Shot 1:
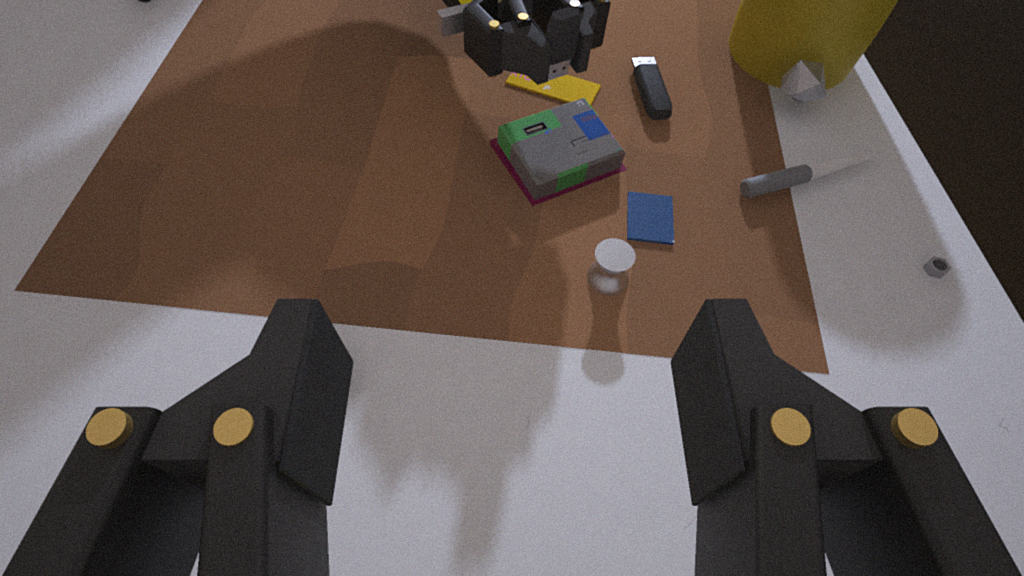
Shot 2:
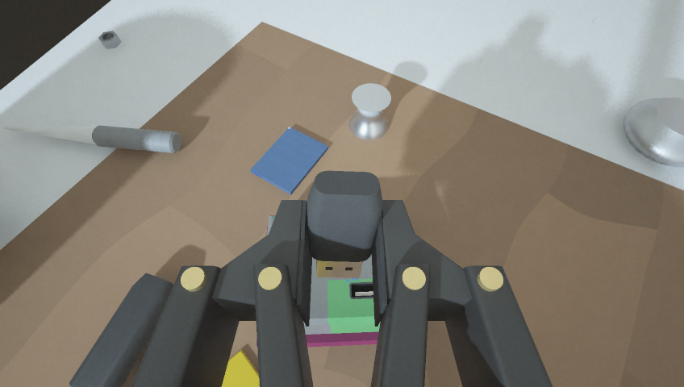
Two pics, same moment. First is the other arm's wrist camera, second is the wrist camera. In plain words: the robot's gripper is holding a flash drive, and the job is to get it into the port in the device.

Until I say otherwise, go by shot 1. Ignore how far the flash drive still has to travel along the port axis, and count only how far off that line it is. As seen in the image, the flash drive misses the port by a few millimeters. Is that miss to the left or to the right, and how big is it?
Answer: To the right, 5.9 mm
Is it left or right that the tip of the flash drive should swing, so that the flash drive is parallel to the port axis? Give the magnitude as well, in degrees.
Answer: 1 deg left
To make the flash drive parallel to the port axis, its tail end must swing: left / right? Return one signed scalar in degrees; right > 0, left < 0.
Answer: 1
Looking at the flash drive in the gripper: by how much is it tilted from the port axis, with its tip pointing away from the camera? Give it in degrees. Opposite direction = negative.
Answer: 5
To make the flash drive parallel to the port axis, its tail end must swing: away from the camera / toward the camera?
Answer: Away
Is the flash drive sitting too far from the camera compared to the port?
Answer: Yes
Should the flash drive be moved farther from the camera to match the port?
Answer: No
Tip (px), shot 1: [555, 74]
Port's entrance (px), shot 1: [535, 128]
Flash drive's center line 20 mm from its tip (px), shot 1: [560, 44]
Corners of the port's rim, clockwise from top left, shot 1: [523, 128], [542, 122], [547, 128], [527, 134]
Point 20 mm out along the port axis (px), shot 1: [539, 101]
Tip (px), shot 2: [338, 270]
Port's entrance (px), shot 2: [368, 290]
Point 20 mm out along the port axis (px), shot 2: [372, 267]
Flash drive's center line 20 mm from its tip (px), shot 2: [342, 232]
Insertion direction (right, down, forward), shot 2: [0.00, 0.57, 0.82]
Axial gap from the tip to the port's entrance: 29.7 mm
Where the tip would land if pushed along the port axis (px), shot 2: [339, 304]
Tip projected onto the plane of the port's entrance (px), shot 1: [548, 117]
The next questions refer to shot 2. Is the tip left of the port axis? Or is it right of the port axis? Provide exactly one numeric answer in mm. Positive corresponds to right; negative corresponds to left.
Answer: -10.0
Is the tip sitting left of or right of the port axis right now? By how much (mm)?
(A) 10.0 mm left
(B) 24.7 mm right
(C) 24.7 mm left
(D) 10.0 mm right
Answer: A
